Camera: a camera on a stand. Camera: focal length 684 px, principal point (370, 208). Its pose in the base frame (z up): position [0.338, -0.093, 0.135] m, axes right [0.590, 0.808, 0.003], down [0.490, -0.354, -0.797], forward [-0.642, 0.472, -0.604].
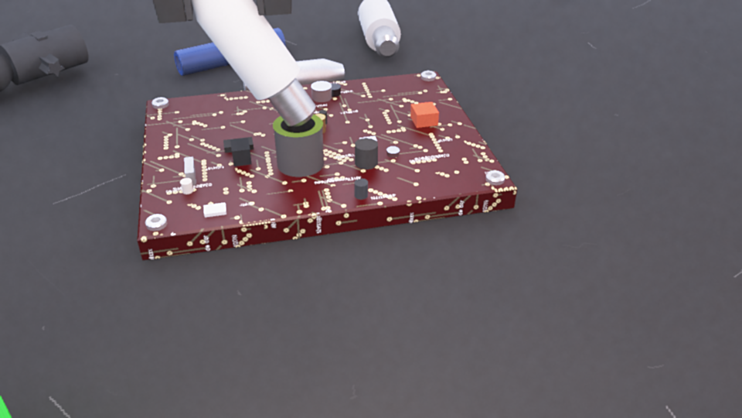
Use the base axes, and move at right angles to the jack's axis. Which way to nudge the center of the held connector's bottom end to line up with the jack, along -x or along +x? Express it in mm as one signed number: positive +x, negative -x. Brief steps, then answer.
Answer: Move right ≈ -2.0 mm, along [0.49, 0.87, 0.00]
Move to the far side ≈ 3.4 mm, along [-0.87, 0.49, 0.00]
x: -2.0 × 0.49 + 3.4 × -0.87 = -3.9 mm
Answer: -3.9
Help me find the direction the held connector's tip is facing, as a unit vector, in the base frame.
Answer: [0.36, 0.39, -0.85]
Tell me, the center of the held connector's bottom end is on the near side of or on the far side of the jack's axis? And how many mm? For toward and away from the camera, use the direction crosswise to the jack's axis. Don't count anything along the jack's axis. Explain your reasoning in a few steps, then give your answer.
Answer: Tip at (304, 118), jack at (297, 124)
Gap along the axis ≈ 3.8 mm
Pushed straight in, it lands at (304, 129)
Its miss has a component of 5.4 px to the near side
Scale that way ≈ 1.6 px/mm
Offset = 5.4 / 1.6 = 3.4 mm
Answer: near side, 3.4 mm
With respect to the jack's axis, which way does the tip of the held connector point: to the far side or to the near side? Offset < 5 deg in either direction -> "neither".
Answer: near side
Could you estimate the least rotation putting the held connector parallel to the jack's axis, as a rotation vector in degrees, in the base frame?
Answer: [-24, 21, 0]
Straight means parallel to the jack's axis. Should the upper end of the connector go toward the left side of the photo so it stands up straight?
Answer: No
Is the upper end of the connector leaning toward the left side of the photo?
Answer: Yes
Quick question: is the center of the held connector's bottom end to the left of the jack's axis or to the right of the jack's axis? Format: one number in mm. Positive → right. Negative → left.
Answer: 2.0
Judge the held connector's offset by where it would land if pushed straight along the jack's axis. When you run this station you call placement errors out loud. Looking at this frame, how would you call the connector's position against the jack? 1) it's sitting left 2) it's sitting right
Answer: 2
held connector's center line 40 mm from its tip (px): (224, 9)
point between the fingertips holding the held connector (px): (225, 12)
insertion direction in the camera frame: [0.00, 0.80, 0.60]
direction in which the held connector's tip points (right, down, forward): [0.52, 0.71, 0.47]
